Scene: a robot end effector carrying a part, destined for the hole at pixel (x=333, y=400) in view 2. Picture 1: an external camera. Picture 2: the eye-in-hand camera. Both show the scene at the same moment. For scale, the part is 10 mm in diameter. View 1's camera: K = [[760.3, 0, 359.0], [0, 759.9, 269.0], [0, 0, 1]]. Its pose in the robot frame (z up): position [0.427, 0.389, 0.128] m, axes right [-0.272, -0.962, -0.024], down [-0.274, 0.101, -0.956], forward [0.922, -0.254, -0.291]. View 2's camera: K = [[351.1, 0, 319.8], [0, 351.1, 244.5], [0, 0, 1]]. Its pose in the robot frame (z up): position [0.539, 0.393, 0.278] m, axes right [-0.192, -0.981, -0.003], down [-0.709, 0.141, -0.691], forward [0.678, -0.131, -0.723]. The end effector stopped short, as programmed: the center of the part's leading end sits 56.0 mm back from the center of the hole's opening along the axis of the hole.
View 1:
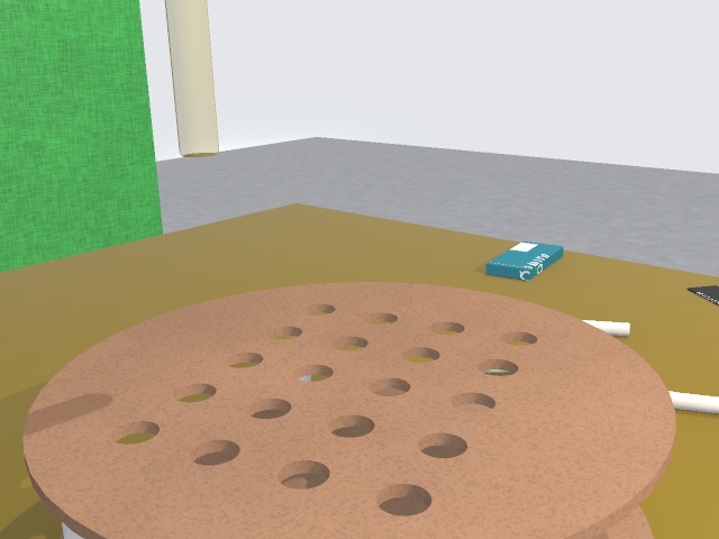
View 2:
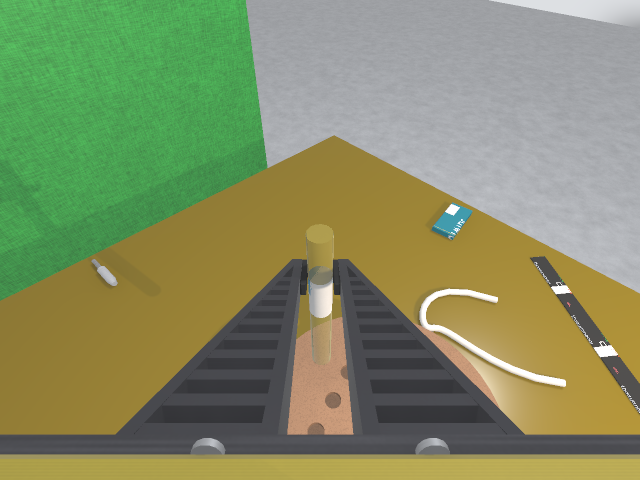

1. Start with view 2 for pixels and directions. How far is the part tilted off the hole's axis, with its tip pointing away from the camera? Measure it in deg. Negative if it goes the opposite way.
-1
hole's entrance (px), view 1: (243, 360)
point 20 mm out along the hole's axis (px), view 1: (238, 290)
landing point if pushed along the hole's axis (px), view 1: (217, 358)
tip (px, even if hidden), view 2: (321, 357)

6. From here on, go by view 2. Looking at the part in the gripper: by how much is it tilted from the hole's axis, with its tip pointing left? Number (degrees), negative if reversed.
0
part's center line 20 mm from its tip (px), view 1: (192, 73)
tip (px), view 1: (199, 154)
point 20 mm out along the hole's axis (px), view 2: (333, 387)

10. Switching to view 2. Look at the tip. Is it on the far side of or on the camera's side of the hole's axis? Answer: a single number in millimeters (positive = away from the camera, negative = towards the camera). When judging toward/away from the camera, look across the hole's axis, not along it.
+1.9

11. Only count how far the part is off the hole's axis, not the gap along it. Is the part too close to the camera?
No.

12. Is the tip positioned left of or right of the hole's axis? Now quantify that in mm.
7.5 mm left

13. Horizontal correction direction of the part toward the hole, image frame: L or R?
R
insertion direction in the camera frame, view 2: [0.00, 0.69, 0.72]
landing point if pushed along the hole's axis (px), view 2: (321, 396)
